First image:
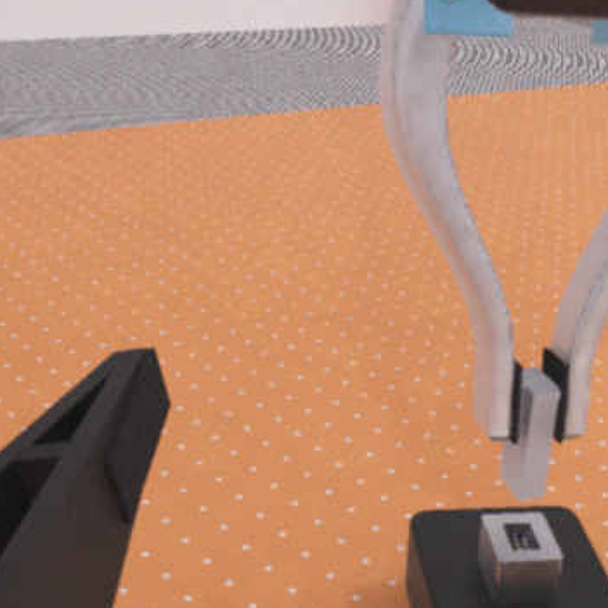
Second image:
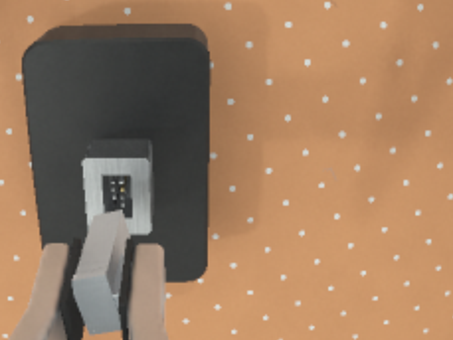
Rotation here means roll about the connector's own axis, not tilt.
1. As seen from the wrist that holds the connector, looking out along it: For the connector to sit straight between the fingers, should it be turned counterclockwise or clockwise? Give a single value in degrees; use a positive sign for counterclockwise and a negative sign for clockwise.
-13
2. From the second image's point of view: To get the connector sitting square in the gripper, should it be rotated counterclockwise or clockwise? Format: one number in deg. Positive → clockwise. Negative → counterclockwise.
13
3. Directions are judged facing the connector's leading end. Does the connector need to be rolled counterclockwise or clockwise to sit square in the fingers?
Counterclockwise
